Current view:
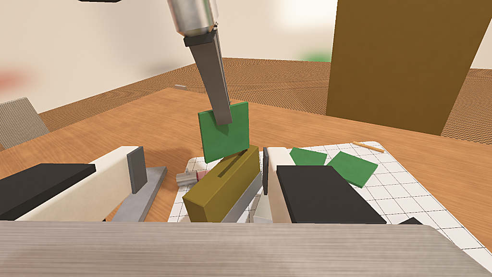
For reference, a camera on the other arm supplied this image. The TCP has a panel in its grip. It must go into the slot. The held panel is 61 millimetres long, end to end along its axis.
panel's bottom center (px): (228, 154)
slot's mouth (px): (233, 161)
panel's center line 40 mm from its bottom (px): (225, 124)
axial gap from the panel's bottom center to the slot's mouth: 8.2 mm
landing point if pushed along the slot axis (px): (229, 160)
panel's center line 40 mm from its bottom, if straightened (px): (223, 126)
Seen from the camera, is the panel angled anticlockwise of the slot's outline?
No
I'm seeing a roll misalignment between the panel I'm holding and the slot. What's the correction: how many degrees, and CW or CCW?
25° CCW
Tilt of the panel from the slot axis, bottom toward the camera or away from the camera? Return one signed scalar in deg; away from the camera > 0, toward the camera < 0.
-3
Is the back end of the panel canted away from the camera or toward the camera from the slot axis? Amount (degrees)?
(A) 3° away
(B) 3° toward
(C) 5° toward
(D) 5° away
A
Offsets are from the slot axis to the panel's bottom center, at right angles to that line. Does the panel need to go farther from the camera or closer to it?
Closer to the camera, by 4.4 mm.
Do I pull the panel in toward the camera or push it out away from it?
Pull it in toward the camera, 4.4 mm.
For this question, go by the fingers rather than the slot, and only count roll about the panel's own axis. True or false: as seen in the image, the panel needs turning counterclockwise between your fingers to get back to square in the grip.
False
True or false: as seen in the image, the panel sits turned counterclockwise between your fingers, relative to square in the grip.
True
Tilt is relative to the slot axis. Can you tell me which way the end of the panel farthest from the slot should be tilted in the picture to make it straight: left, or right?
Left
